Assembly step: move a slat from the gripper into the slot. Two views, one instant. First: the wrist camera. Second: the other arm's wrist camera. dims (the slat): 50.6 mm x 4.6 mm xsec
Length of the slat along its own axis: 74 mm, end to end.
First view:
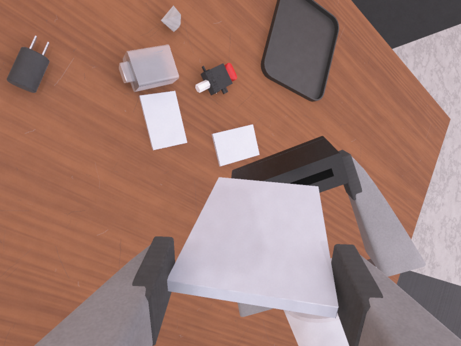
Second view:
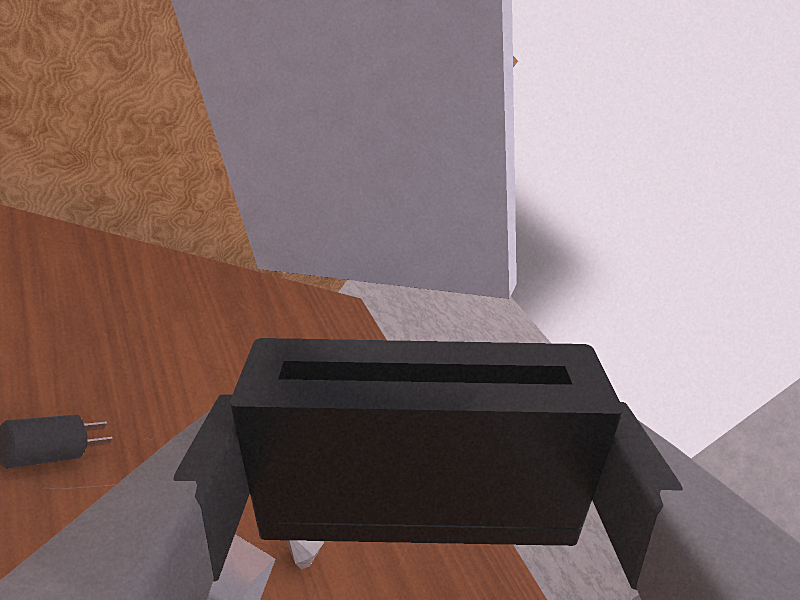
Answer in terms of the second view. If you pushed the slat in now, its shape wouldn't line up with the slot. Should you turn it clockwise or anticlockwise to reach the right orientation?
Turn it anticlockwise.
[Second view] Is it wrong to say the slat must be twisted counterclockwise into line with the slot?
No
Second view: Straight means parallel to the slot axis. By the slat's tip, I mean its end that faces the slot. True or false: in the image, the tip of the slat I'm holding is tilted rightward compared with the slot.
True
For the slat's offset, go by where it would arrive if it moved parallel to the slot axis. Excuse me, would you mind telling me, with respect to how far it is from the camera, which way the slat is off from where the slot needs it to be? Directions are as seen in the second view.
Too far from the camera
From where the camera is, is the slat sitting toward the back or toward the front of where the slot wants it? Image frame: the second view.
back
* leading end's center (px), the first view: [266, 185]
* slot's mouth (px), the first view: [288, 188]
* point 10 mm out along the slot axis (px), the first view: [290, 195]
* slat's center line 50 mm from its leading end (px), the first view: [256, 246]
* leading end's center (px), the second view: [375, 276]
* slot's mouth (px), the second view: [424, 372]
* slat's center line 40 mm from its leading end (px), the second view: [329, 31]
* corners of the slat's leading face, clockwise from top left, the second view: [258, 269], [271, 259], [516, 285], [509, 299]
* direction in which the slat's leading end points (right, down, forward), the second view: [0.14, 0.83, 0.54]
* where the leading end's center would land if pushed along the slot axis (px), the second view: [375, 333]
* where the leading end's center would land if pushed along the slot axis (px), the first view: [265, 176]
